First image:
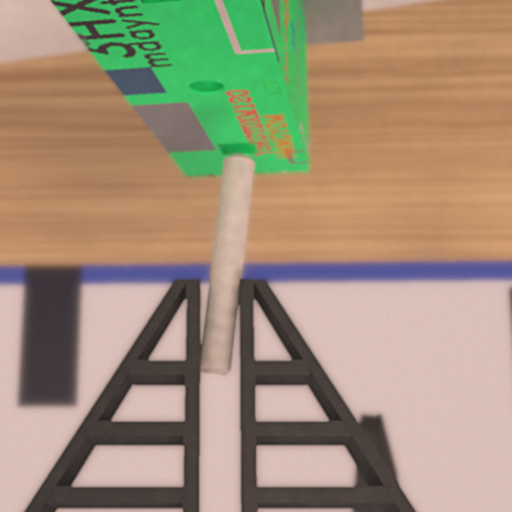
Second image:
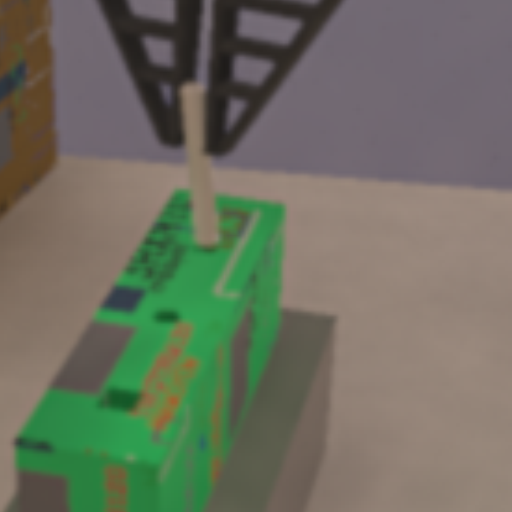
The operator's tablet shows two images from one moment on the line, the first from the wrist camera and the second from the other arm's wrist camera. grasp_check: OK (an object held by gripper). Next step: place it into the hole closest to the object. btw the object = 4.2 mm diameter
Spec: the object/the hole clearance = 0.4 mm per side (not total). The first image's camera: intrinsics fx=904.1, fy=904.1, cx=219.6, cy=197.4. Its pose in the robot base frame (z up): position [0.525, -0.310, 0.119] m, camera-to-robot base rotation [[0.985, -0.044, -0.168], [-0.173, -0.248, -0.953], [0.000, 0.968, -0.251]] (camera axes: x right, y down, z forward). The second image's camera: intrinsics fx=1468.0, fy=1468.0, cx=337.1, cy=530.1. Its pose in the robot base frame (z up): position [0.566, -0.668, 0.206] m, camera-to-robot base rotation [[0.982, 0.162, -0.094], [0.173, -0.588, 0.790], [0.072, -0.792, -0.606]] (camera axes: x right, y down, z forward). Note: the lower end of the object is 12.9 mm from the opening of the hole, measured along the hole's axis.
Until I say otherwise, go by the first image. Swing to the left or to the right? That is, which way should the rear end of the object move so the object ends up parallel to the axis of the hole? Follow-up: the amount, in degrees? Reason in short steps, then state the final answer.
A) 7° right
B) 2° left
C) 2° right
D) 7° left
Tip at (239, 156)
20 mm back along its center line: (222, 302)
If it were straight, that would be at (240, 303)
The difference has a component of 17.9 px to the left
At about 7.66 px/mm, that's 17.9 / 7.66 = 2.3 mm
Its rear end leans asin(2.3 / 20) = 7° that way, so its tip points to the right
Final answer: A
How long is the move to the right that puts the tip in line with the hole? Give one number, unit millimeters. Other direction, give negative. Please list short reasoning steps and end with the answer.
Tip at (239, 156), hole at (206, 87)
Gap along the axis ≈ 12.9 mm
Pushed straight in, it lands at (239, 68)
Its miss has a component of 32.7 px to the right
Scale that way ≈ 6.96 px/mm
Offset = 32.7 / 6.96 = 4.7 mm
Final answer: -4.7
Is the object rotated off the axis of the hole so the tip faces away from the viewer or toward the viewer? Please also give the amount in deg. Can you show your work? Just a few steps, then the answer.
If it were straight, the object would be seen about 73° from end-on
It's seen about 73° from end-on
Its rear end leans 73 - 73 = 0°
Final answer: 0°
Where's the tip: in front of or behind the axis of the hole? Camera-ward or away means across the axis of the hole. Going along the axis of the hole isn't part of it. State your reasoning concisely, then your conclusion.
The first image: tip at (239, 156), hole at (206, 87)
The second image: tip at (207, 243), hole at (167, 316)
Let g be the gap along the axis, d the offset away from the first image's camera, and s the offset to the right in the first image
s ≈ 4.7 mm
In the first image it looks 9.3 mm out along the axis: 0.93 g + 0.37 d - 0.01 s = 9.3
In the second image it looks 13.5 mm out along the axis: 0.87 g - 0.44 d - 0.21 s = 13.5
Solving: g = 13.0 mm, d = -7.3 mm
Final answer: In front
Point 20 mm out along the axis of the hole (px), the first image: (206, 219)
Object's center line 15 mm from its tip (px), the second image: (199, 165)
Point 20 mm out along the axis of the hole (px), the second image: (167, 217)
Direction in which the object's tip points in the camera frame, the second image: [0.04, 0.82, 0.57]
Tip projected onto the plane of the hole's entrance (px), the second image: (206, 305)
